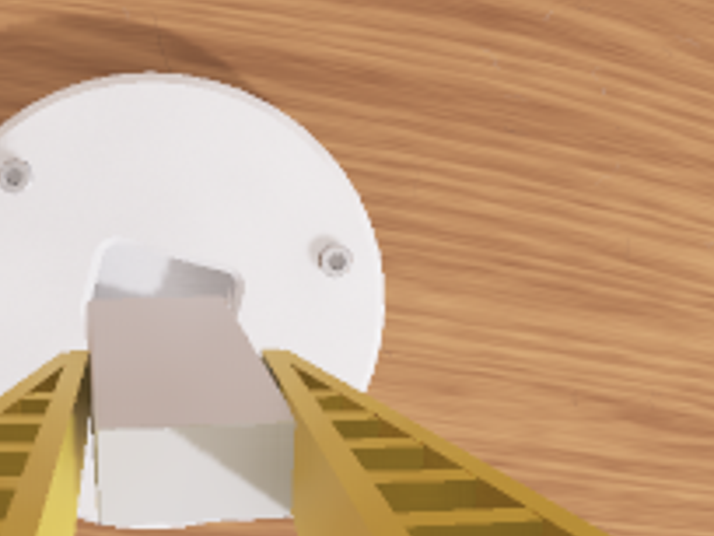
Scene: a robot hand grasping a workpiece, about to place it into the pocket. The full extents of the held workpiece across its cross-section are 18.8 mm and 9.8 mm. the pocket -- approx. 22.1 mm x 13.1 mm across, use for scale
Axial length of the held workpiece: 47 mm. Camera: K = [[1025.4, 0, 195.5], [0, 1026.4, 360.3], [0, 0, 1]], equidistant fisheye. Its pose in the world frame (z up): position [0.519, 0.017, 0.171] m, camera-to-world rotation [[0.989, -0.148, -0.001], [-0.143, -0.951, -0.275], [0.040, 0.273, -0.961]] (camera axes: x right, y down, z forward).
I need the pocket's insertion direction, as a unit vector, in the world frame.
[0.00, 0.00, -1.00]
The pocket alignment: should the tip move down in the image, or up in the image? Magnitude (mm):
down, 1.1 mm
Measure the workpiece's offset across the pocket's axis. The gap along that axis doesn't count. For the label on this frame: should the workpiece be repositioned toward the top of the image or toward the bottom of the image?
Bottom
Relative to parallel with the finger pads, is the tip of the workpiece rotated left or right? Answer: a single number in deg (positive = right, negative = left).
-4
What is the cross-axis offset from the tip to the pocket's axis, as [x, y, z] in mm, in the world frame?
[0.9, -1.2, 0.0]
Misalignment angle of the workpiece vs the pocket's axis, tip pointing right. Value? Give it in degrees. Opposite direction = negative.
-5
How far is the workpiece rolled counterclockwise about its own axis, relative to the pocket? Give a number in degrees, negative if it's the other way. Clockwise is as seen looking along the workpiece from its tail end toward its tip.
15
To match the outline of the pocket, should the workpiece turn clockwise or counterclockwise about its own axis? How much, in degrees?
clockwise, 15 degrees
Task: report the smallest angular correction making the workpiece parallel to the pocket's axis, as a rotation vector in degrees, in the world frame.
[-3, -4, 0]
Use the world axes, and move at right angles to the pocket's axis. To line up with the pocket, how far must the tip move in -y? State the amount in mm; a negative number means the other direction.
1.2
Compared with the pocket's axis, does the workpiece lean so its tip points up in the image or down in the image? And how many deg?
up, 2 degrees
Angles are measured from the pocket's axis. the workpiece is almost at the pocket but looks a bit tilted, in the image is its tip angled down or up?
its tip is angled up.
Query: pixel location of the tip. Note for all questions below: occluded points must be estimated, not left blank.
(156, 333)
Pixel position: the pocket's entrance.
(162, 298)
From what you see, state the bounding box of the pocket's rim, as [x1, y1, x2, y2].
[85, 241, 240, 353]
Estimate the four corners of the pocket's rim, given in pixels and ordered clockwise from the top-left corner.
(105, 241), (240, 277), (218, 353), (85, 320)
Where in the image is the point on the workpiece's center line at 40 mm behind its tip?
(190, 447)
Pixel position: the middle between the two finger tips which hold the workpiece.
(175, 381)
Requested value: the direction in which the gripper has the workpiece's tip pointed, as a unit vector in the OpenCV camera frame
[-0.12, -0.30, 0.95]
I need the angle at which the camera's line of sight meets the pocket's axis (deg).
12 degrees
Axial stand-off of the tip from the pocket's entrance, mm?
Unclear when looking along the axis: about 13 to 31 mm. A look from the side would settle it.
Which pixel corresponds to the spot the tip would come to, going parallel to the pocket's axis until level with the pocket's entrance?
(155, 292)
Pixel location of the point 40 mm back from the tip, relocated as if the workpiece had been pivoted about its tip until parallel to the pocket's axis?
(157, 434)
